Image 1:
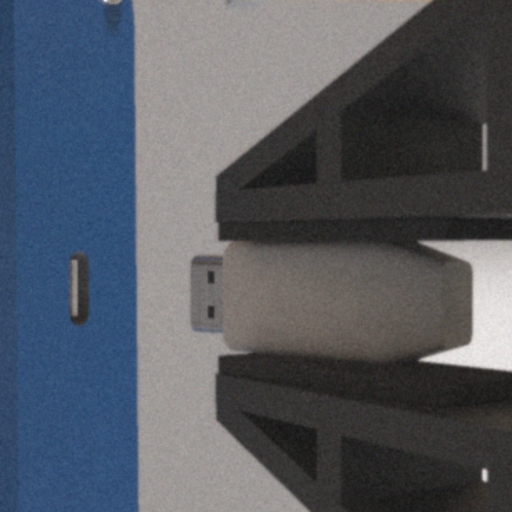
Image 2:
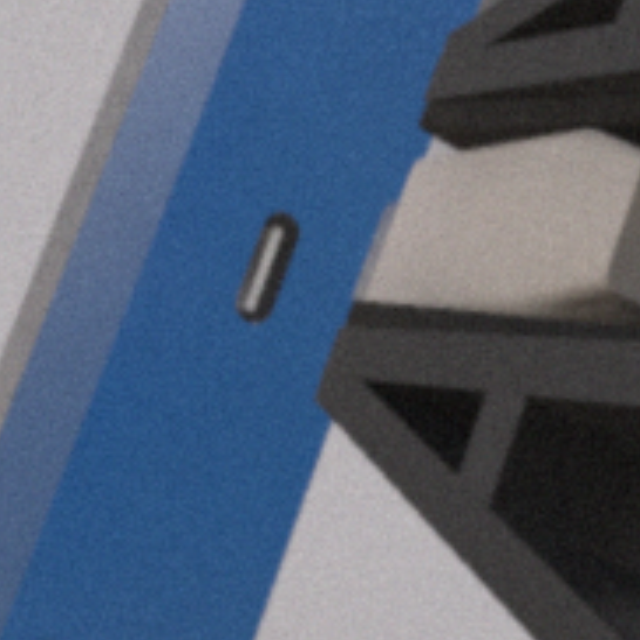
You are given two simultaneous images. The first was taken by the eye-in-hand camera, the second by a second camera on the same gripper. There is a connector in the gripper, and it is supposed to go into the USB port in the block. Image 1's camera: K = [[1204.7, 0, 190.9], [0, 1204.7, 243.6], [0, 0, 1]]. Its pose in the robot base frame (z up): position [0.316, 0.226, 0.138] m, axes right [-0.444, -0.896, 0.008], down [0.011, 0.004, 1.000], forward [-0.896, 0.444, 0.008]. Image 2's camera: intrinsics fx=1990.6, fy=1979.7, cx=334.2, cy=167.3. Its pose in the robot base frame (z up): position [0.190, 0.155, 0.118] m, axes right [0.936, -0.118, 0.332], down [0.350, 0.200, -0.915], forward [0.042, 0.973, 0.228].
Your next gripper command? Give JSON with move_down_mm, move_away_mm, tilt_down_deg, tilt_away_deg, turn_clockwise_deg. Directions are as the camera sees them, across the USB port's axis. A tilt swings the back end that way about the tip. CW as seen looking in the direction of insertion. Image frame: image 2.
{"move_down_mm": 0.0, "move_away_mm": 0.0, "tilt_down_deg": 0, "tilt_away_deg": 0, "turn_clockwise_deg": -1}
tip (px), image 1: (197, 293)
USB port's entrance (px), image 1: (79, 288)
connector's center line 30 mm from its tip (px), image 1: (433, 303)
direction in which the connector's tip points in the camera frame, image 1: [-0.70, 0.00, 0.71]
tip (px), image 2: (383, 258)
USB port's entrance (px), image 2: (268, 267)
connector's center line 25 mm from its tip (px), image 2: (584, 242)
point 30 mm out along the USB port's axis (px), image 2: (457, 253)
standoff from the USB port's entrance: 19.8 mm
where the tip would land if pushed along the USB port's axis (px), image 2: (267, 267)
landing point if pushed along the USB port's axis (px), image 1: (79, 288)
